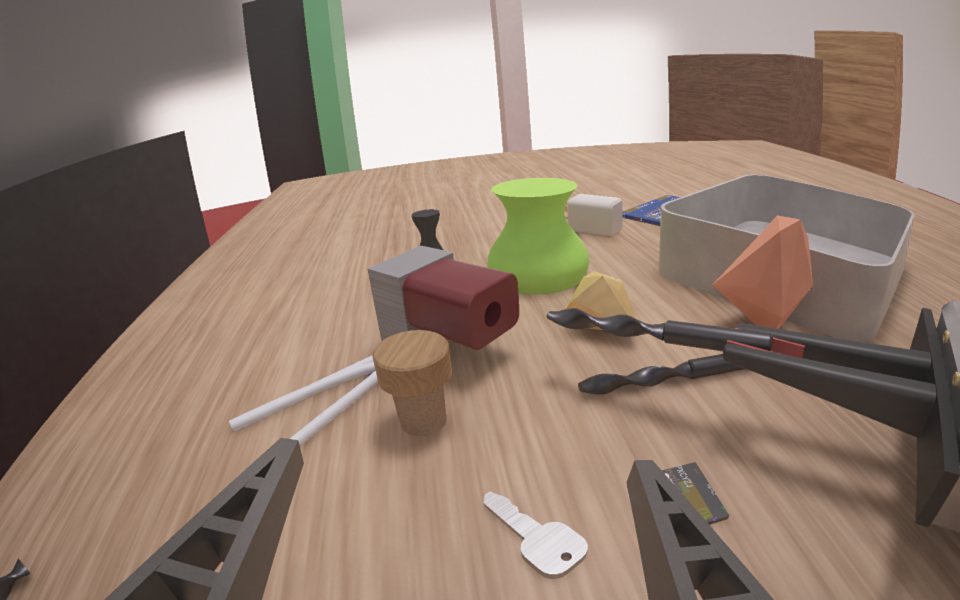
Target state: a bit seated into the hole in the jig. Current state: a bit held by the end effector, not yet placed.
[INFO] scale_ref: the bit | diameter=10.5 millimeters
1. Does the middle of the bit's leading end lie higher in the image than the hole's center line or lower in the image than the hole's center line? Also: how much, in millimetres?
Higher, 7.7 mm
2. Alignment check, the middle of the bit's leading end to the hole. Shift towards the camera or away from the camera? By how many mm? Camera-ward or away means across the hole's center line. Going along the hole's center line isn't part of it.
Towards, 11.2 mm
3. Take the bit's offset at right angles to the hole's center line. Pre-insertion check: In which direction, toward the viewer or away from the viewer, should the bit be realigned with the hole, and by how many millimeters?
Toward the viewer, 11.2 mm
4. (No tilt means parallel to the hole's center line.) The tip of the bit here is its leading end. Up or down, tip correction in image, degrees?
Up 6.7°
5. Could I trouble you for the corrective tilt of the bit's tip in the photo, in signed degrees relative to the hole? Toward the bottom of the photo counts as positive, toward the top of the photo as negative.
-6.7°
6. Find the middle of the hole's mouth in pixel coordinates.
[492, 314]
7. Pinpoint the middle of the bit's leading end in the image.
[551, 315]
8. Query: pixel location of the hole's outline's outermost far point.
[500, 316]
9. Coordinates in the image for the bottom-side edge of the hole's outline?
[489, 326]
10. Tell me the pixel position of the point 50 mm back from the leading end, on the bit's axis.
[645, 328]
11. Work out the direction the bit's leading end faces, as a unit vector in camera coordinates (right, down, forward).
[-0.79, -0.10, 0.61]
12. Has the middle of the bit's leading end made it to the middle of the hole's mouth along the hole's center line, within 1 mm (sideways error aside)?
No
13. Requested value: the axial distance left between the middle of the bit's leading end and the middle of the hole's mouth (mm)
27.0 mm
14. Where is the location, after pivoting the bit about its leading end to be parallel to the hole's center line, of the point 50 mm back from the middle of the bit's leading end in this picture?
[642, 341]
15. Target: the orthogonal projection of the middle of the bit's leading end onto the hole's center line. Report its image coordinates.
[536, 327]
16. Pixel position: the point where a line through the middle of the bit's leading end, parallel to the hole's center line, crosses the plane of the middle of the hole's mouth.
[508, 303]
